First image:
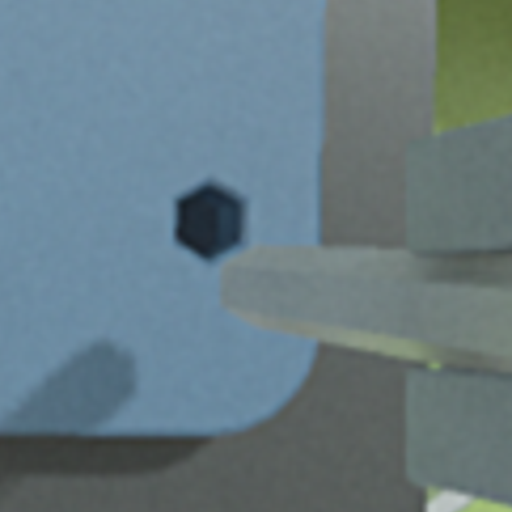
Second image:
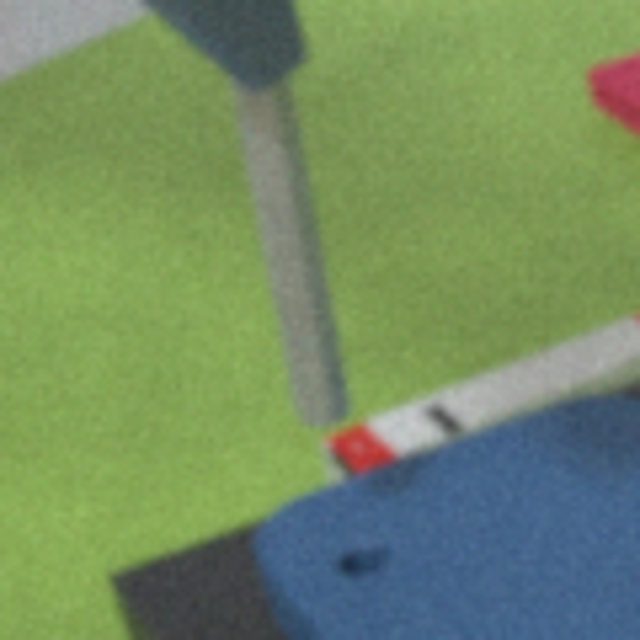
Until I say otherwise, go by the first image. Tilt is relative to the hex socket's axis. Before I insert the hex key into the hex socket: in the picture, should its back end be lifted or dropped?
Lifted
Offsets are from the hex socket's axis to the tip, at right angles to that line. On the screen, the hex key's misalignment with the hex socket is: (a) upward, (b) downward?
(b) downward
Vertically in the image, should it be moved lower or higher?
Higher
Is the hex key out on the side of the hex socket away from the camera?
No
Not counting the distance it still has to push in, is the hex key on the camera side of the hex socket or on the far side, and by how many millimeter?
On the camera side, 2 mm.
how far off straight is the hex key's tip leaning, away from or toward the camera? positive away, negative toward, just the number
+4°
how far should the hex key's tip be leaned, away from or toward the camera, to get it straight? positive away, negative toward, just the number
-4°
